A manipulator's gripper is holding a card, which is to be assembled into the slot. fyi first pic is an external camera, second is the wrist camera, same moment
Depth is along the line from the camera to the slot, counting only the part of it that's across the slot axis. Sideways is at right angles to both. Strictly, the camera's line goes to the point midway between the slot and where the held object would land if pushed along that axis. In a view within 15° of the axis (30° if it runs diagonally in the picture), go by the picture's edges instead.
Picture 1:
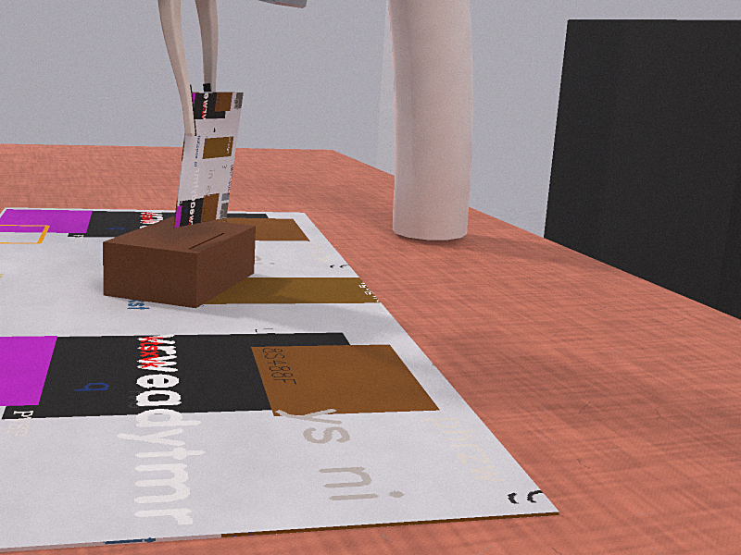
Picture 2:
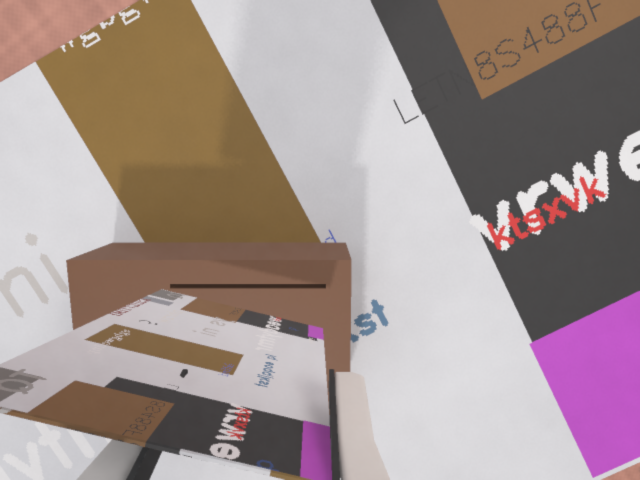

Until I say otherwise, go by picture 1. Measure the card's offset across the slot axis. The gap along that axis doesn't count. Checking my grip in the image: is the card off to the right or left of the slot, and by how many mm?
Left, 4.3 mm
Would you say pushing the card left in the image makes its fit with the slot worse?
Yes
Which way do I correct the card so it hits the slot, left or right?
right
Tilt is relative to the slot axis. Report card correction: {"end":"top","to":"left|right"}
{"end":"top","to":"left"}
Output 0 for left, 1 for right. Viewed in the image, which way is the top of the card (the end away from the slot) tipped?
1
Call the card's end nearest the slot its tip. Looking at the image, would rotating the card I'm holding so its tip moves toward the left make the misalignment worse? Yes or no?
Yes
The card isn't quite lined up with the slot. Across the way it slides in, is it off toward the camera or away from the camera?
away
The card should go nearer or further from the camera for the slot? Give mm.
Nearer, 2.1 mm.
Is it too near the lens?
No
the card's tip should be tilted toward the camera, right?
yes
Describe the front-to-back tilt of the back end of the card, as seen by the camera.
Leaning toward the camera
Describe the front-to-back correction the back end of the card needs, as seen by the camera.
Leaning away from the camera
